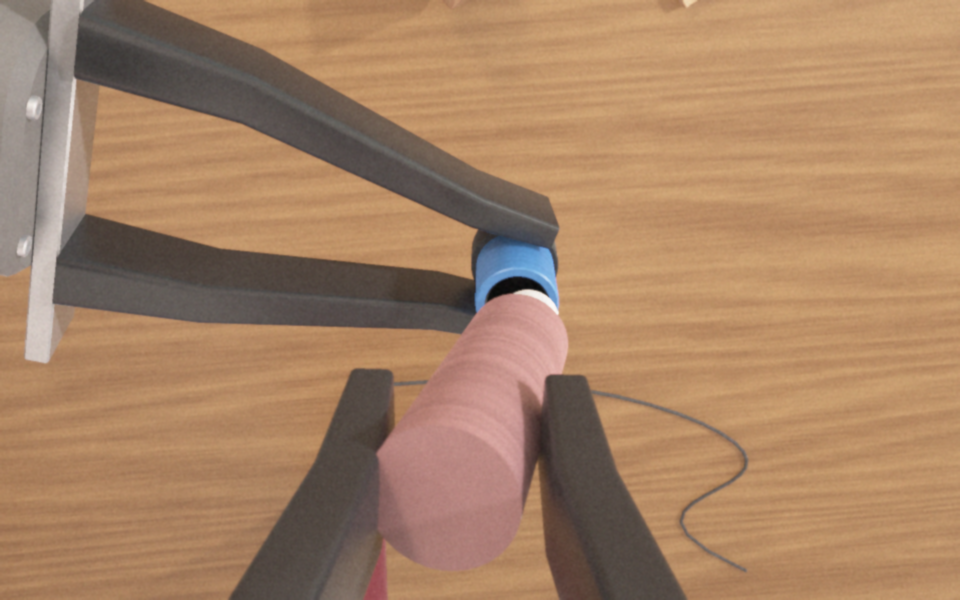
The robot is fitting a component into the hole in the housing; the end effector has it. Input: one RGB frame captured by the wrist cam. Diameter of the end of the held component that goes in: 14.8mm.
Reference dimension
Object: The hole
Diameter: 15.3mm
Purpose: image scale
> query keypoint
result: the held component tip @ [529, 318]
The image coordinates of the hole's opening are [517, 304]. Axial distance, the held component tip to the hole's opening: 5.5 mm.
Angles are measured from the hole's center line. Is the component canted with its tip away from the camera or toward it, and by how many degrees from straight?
Tip away from the camera, 16°

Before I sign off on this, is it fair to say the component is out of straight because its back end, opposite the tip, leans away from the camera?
No

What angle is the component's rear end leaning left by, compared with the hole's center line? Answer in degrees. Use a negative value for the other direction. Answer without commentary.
9

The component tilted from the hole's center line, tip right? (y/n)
Yes

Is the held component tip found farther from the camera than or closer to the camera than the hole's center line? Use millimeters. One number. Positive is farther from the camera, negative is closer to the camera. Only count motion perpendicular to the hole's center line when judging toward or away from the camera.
0.9

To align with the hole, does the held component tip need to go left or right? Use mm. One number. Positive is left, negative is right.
2.7

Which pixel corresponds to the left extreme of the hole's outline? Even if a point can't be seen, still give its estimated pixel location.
[486, 307]

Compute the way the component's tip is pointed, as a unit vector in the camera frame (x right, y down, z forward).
[0.19, -0.26, 0.95]

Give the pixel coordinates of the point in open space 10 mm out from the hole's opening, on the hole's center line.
[518, 326]

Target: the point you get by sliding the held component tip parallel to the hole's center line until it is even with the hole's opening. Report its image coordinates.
[528, 307]
